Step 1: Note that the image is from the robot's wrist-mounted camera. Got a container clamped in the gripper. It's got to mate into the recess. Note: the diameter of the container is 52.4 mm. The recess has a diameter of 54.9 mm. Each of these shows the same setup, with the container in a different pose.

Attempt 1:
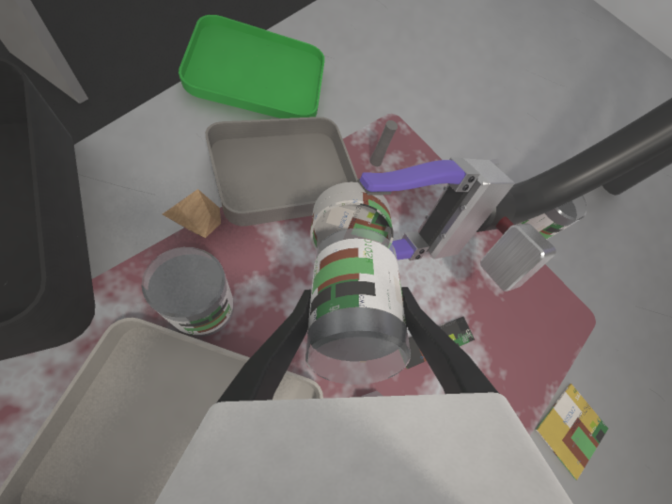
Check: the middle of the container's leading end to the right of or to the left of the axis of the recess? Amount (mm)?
2.2 mm right
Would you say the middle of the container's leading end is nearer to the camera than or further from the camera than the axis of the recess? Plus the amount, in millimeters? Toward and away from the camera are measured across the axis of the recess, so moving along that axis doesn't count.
1.7 mm nearer
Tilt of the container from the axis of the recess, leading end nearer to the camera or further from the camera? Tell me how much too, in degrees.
0 degrees
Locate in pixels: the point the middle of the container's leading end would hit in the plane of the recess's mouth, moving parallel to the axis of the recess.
(355, 235)

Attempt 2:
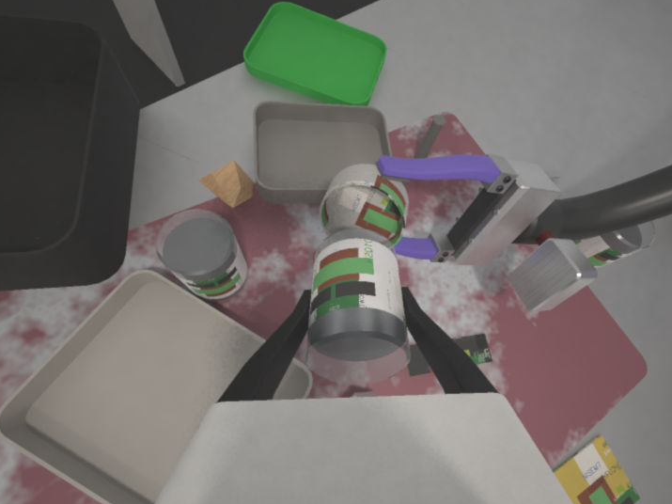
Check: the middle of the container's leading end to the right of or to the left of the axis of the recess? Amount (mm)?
3.6 mm right
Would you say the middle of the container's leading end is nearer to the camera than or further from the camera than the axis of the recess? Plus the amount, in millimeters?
12.6 mm further
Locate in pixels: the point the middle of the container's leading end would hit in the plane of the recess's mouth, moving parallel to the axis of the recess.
(362, 237)

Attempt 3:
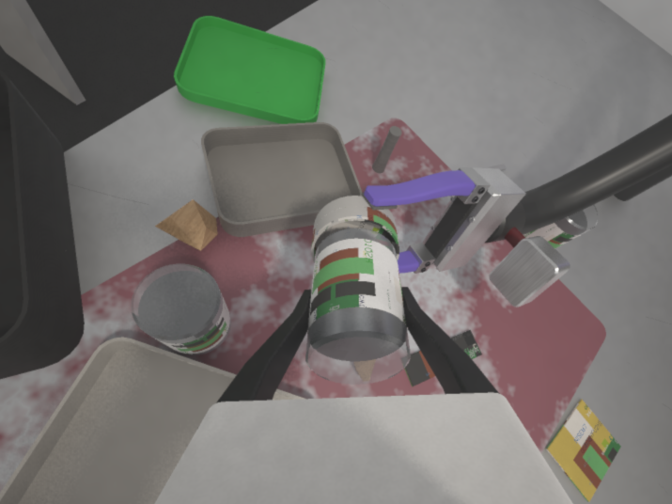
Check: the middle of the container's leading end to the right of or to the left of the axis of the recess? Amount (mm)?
0.0 mm
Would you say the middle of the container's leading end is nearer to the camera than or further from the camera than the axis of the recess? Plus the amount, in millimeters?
0.0 mm
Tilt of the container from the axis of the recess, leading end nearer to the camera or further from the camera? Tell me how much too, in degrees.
0 degrees
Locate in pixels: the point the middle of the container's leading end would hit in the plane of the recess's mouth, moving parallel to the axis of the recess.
(355, 254)
